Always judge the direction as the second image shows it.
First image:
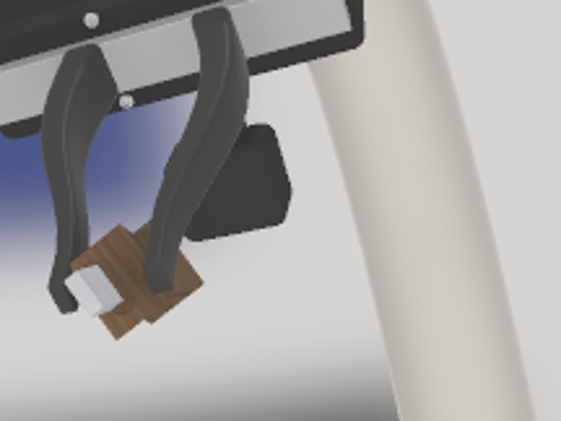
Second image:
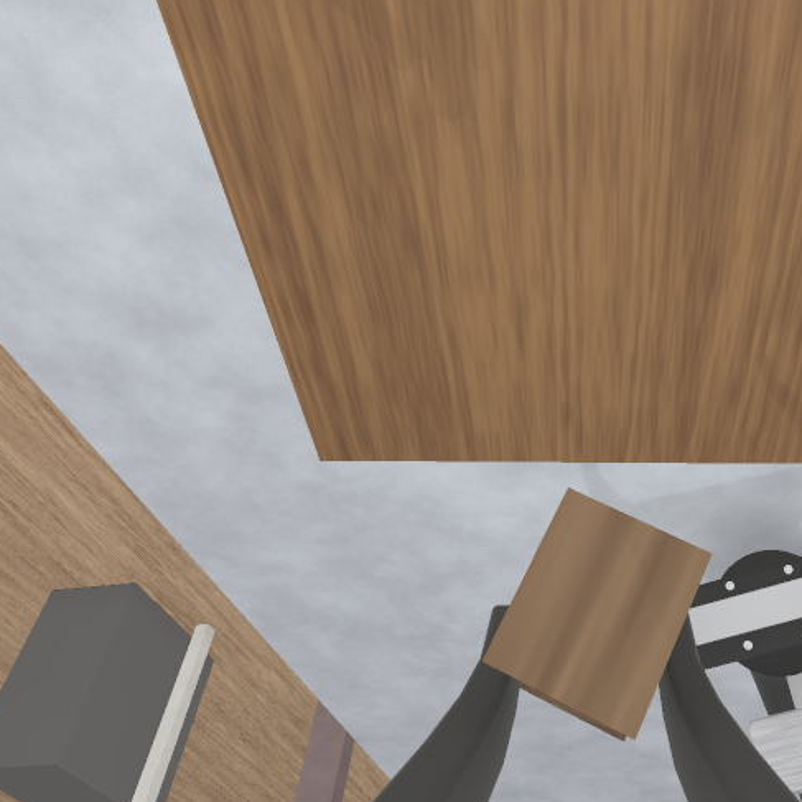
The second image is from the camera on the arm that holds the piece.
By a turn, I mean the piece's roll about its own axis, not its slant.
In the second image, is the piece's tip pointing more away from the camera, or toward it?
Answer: away
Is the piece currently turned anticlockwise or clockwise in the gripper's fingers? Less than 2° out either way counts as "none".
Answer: clockwise
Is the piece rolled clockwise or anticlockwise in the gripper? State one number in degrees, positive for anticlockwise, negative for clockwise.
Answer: -24.6
